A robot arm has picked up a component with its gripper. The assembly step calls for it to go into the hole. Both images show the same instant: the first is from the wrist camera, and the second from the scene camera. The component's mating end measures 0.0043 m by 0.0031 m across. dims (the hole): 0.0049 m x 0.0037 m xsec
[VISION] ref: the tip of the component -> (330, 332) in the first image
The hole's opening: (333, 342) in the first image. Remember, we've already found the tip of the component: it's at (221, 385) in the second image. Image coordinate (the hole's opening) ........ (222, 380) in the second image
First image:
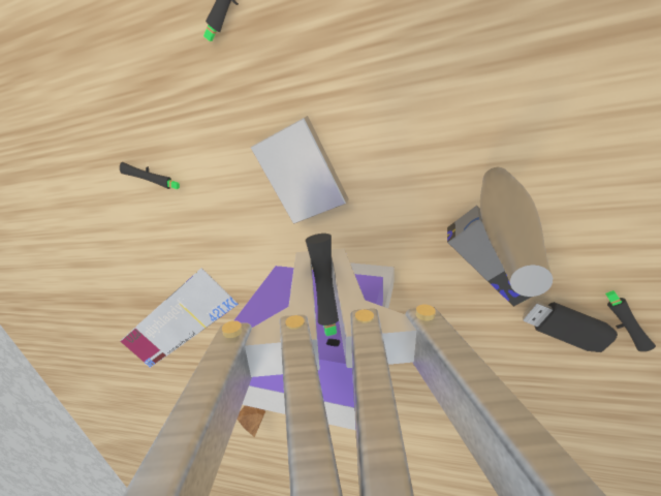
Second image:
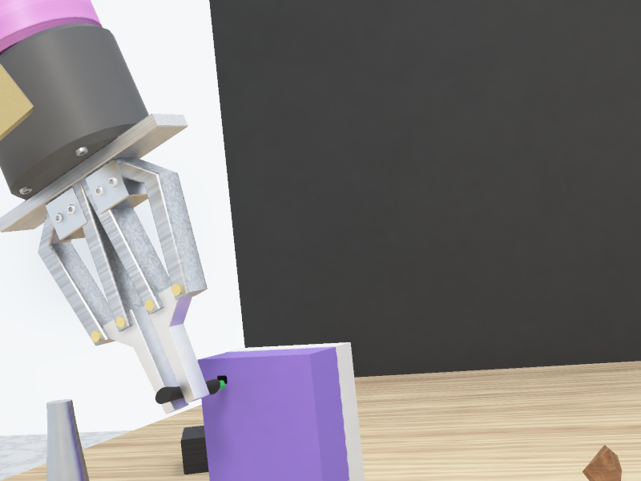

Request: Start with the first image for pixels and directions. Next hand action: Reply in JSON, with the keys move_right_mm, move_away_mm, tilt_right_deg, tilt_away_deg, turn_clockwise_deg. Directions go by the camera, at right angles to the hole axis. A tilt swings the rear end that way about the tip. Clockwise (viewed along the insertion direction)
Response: {"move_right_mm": 0.7, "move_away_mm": -2.2, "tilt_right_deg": 2, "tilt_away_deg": 3, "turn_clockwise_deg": 30}
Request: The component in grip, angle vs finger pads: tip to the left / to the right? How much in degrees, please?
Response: Right, 3 degrees
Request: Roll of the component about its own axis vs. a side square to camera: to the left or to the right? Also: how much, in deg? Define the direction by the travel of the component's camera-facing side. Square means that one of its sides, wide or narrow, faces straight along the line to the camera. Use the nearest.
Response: Hard to tell from this view: somewhere between 14 degrees left and 16 degrees right. A closer look or another angle would help.
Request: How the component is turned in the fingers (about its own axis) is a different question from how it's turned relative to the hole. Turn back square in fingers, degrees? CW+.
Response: +10°
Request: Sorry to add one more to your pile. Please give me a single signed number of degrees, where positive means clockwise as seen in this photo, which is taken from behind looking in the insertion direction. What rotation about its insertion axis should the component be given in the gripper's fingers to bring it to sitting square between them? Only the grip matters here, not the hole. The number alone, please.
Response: 10
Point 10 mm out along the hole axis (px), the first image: (331, 322)
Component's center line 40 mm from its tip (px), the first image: (319, 243)
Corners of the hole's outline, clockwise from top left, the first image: (328, 338), (340, 340), (338, 346), (325, 344)
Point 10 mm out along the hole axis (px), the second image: (209, 383)
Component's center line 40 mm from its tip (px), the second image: (166, 394)
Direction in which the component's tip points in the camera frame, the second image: [0.47, 0.02, 0.88]
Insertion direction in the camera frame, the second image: [0.48, -0.05, 0.88]
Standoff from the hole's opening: 3.1 mm
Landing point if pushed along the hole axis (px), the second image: (225, 384)
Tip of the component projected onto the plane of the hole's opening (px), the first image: (331, 338)
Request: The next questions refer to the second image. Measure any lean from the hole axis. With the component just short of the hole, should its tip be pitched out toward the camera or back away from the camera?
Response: Out toward the camera
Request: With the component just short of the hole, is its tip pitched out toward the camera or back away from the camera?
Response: Back away from the camera
